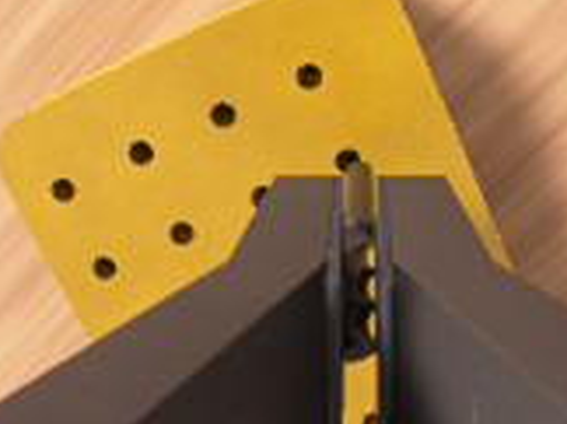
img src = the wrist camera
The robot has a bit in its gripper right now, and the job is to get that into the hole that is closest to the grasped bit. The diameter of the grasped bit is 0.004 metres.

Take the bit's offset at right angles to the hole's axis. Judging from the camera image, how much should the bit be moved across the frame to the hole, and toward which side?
2 mm toward the left

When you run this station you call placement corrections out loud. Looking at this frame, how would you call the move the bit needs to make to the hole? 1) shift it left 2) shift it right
1

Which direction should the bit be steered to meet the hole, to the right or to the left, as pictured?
It should be steered to the left.
